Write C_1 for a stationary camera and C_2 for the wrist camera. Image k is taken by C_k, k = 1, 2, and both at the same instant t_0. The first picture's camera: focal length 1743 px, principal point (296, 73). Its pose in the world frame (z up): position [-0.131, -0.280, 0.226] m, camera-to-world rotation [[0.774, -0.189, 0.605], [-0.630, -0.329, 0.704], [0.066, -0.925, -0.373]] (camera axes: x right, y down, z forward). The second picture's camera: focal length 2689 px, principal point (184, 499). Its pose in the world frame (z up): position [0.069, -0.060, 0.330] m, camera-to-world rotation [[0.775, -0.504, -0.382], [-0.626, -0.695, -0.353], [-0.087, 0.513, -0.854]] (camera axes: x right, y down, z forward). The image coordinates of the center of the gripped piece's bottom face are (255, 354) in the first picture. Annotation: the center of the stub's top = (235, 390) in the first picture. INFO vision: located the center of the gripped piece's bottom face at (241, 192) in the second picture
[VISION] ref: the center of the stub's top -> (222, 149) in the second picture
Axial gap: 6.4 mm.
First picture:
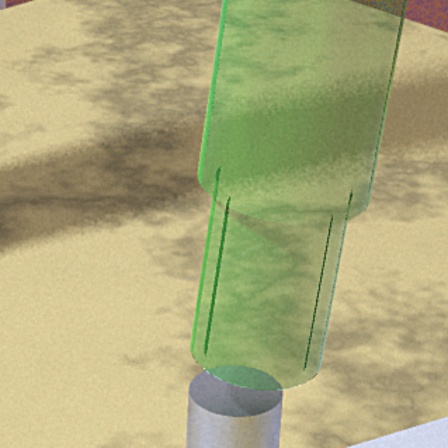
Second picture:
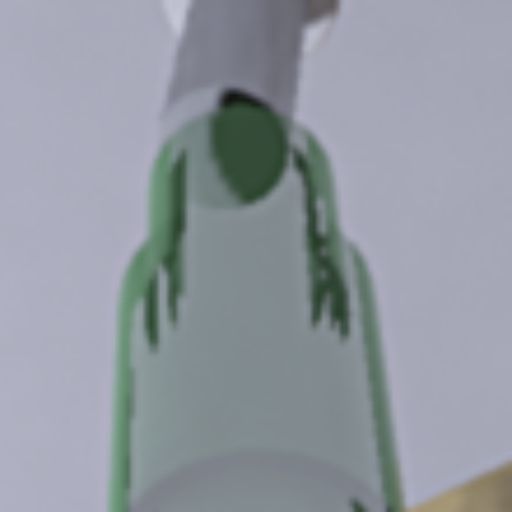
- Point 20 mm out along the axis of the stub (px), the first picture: (244, 255)
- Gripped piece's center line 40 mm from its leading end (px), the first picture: (303, 69)
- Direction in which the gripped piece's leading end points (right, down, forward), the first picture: [-0.15, 0.92, 0.37]
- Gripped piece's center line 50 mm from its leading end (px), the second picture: (253, 469)
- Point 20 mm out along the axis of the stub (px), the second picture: (204, 242)
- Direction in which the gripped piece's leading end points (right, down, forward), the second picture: [0.00, -0.51, 0.86]
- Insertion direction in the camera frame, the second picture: [0.09, -0.51, 0.85]
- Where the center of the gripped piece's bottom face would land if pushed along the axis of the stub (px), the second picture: (246, 163)
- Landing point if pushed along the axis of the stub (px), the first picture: (252, 397)
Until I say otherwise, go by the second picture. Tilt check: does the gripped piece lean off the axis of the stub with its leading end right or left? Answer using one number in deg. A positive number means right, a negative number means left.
-5
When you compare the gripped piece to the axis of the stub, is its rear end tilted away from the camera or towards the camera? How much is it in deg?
Towards, 1 degree
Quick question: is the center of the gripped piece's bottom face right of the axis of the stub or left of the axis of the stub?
Right
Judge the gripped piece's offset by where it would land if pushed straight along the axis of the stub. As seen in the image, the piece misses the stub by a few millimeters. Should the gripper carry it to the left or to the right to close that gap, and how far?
To the left, 2.4 mm
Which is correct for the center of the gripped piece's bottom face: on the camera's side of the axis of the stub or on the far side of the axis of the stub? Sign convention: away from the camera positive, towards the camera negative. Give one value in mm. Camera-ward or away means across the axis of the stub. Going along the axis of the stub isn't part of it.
1.0
